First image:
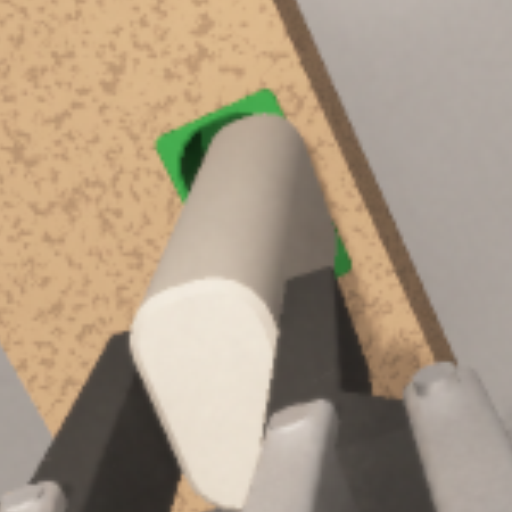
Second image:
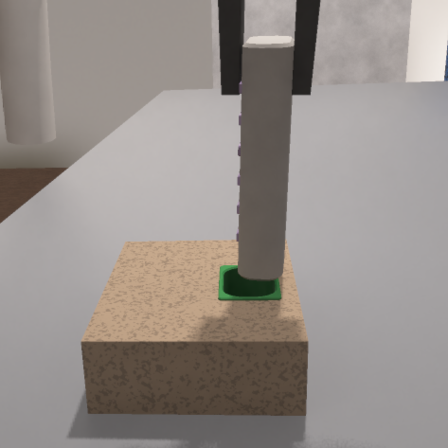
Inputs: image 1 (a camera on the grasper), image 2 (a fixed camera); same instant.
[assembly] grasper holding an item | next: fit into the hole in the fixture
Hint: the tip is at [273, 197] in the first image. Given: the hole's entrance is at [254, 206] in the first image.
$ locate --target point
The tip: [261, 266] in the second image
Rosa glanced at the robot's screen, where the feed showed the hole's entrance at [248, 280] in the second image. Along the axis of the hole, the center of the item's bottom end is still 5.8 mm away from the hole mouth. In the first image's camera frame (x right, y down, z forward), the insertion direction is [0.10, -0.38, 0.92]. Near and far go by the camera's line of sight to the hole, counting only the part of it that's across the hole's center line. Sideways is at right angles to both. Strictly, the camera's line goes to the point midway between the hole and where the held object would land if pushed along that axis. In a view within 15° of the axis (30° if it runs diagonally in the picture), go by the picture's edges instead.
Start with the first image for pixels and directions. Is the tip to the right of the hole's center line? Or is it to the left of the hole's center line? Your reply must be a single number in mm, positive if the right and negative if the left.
2.7
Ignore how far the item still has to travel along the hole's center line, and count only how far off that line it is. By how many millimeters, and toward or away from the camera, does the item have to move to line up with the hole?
4.9 mm away from the camera.
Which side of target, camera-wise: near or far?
Near.
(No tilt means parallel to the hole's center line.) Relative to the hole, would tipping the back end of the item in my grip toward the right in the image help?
No
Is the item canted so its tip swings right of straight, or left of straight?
Left
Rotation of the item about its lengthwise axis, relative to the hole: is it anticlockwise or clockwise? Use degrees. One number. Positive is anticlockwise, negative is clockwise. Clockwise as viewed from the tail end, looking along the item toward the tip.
-5.5
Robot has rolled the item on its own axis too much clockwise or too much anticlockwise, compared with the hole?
clockwise
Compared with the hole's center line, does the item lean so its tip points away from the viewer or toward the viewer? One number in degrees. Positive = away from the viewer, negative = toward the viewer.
-0.5
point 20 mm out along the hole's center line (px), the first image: [241, 234]
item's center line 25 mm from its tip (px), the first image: [264, 237]
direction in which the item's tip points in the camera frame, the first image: [0.05, -0.40, 0.91]
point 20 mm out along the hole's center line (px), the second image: [248, 236]
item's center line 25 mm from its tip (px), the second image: [263, 211]
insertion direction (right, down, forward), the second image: [0.05, 0.93, 0.37]
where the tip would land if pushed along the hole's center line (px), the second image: [261, 279]
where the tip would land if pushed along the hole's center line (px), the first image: [276, 190]
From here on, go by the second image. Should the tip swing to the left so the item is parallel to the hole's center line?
no
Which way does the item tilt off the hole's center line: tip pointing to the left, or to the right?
left
